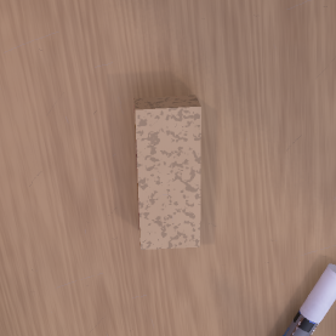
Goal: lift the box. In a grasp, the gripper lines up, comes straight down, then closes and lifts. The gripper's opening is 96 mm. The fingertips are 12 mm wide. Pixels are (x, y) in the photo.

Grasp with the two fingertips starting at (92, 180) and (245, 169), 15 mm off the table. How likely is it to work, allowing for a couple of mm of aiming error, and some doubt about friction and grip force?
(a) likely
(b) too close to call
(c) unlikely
a
